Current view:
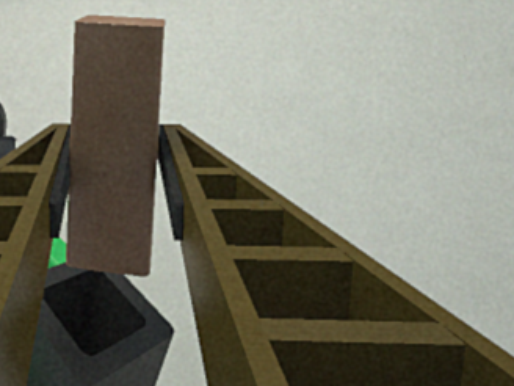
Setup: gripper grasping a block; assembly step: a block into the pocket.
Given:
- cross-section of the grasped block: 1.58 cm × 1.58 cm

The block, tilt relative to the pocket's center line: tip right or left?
right
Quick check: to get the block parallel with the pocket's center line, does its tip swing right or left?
left
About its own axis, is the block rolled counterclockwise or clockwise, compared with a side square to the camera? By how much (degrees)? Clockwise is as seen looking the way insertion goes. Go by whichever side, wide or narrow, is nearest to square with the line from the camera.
6 degrees clockwise
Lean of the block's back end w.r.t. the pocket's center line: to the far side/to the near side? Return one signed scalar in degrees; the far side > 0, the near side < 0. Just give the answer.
4
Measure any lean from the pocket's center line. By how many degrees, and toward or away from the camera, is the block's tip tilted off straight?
4 degrees, toward the camera.
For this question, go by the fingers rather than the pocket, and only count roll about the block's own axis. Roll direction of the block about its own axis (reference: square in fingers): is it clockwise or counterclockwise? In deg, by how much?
7 degrees clockwise
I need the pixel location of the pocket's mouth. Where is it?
(93, 307)
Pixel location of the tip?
(111, 247)
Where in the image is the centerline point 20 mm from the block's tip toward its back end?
(116, 149)
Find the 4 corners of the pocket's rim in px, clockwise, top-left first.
(36, 290), (98, 265), (150, 323), (87, 359)
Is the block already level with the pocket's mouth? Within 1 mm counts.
no
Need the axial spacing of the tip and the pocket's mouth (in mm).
14
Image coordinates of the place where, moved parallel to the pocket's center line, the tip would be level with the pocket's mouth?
(93, 307)
